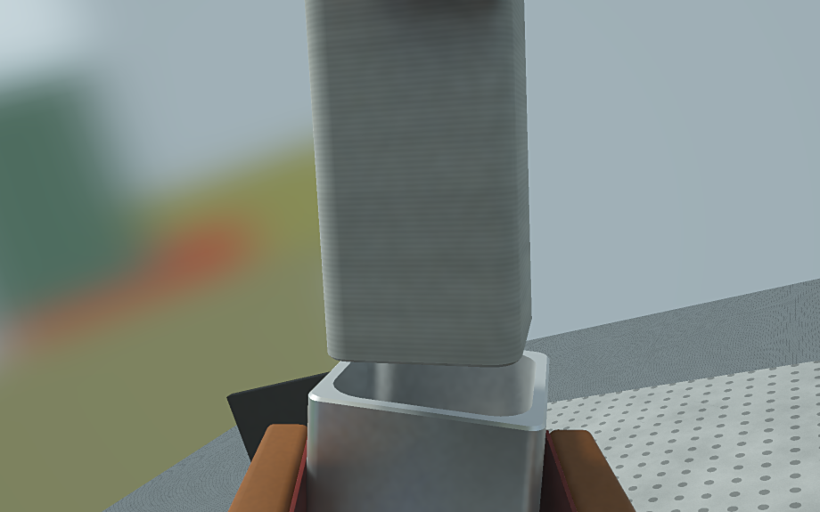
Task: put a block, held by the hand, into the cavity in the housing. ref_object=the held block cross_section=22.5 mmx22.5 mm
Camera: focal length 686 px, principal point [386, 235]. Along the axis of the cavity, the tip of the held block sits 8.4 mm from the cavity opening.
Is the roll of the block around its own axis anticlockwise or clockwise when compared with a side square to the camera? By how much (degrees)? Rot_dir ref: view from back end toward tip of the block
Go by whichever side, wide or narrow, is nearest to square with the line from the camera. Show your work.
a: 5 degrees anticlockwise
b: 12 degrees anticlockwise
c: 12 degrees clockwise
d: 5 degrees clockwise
Across its tip, its midline runs from [350, 334] to [527, 339]
Square to the camera, that would run from [346, 339] to [526, 333]
So it's rolled about 12° clockwise
Final answer: c

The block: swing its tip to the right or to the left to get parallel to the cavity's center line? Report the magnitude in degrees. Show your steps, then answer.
Tip at [436, 336]
30 mm back along its center line: [425, 92]
If it were straight, that would be at [449, 92]
The difference has a component of 24.0 px to the left
At about 8.43 px/mm, that's 24.0 / 8.43 = 2.8 mm
Its back end leans asin(2.8 / 30) = 5° that way, so its tip points to the right
Final answer: Left, 5 degrees

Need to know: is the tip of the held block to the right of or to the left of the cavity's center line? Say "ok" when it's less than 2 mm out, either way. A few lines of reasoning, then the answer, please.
Tip at [436, 336], cavity at [440, 371]
Gap along the axis ≈ 8.4 mm
Pushed straight in, it lands at [432, 400]
Its miss has a component of 6.1 px to the left
Scale that way ≈ 7.46 px/mm
Offset = 6.1 / 7.46 = 0.8 mm
Final answer: ok

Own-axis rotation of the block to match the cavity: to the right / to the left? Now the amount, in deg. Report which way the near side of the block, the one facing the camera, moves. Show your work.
Across its tip, its midline runs from [350, 334] to [527, 339]
Matched to the cavity, that would run from [350, 334] to [527, 338]
So it's rolled about 1° to the left
Final answer: Right, 1 degree

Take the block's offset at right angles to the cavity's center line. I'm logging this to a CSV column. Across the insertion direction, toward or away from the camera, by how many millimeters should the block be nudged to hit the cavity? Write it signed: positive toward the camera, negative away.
-10.8

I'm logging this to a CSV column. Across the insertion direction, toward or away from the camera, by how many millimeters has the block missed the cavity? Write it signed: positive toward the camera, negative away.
10.8
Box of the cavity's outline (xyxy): [322, 336, 537, 421]
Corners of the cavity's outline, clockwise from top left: [375, 336], [537, 354], [530, 421], [322, 392]
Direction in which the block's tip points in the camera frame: [0.05, 0.99, 0.13]
